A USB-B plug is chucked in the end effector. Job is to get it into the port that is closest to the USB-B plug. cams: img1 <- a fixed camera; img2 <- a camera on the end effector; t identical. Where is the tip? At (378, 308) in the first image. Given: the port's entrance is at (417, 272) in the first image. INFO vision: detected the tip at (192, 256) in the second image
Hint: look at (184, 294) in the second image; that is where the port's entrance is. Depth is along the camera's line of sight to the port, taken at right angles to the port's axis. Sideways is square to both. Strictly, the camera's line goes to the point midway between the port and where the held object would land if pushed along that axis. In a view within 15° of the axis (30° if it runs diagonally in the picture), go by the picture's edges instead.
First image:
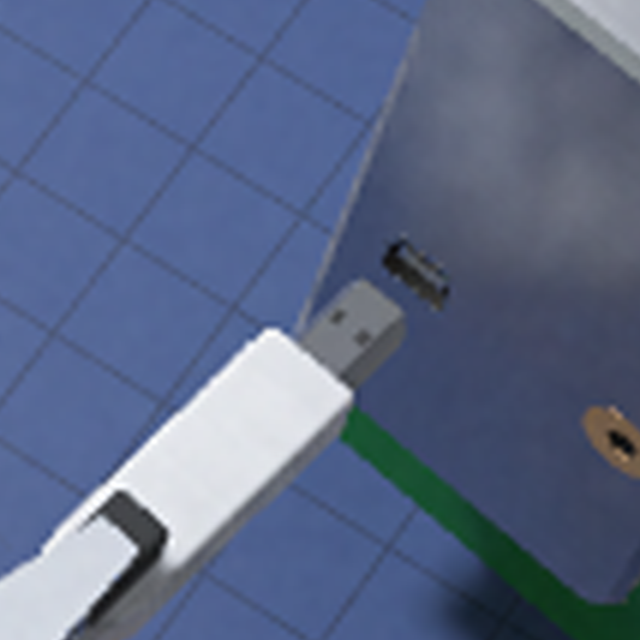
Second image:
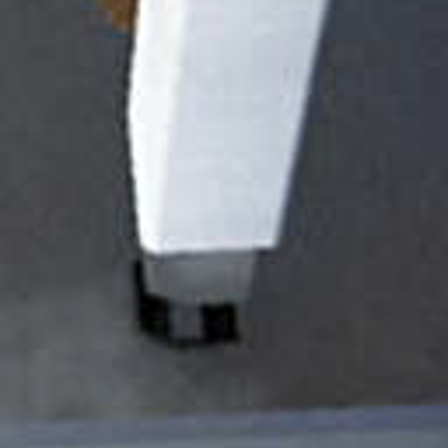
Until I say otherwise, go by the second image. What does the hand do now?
It's lined up and straight, so push it straight in.

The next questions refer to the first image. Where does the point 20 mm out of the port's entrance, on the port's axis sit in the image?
(297, 388)

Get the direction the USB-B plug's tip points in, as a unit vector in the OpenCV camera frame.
[0.71, -0.63, 0.30]

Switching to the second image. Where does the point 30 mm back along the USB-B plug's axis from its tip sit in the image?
(226, 35)

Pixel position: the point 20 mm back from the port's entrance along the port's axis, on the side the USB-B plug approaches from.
(206, 162)

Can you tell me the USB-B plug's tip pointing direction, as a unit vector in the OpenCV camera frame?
[-0.04, 0.58, 0.82]

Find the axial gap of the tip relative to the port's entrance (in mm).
6.4 mm

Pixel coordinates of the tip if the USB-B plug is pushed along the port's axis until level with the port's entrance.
(185, 296)

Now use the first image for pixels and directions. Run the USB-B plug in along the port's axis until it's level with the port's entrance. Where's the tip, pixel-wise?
(416, 272)
